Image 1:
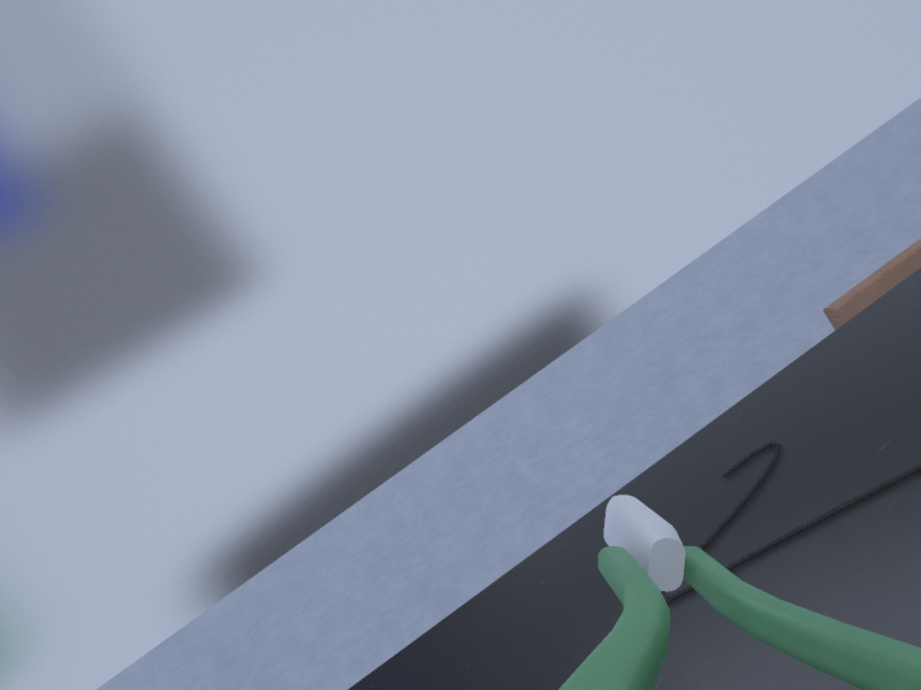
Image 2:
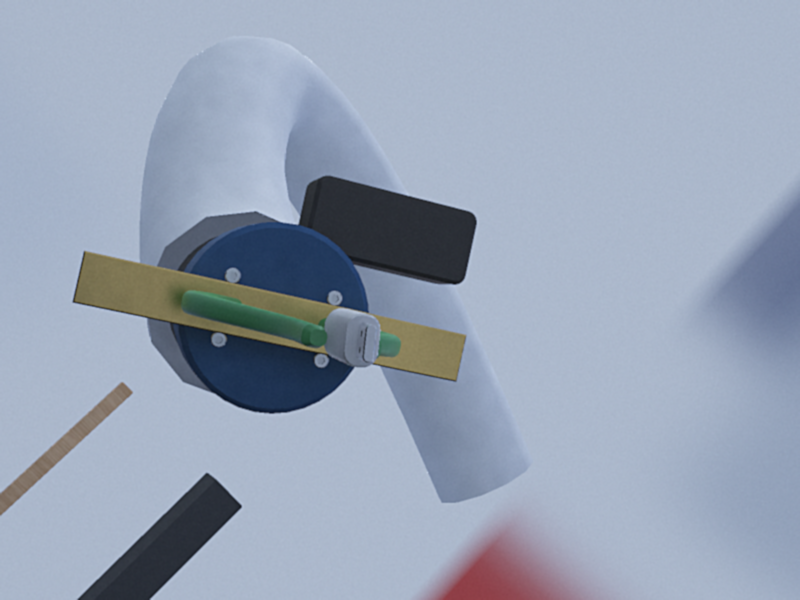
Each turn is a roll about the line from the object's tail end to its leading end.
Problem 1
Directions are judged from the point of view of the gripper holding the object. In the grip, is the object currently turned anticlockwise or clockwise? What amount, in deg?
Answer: 6 degrees clockwise
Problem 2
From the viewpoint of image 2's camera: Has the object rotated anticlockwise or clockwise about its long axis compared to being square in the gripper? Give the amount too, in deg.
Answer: 6 degrees anticlockwise
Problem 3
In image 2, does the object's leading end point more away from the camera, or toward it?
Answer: Toward
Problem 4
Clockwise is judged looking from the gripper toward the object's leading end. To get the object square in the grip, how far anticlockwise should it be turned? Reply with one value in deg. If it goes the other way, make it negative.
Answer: 6
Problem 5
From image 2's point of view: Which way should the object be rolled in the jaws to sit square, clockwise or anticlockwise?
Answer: Clockwise
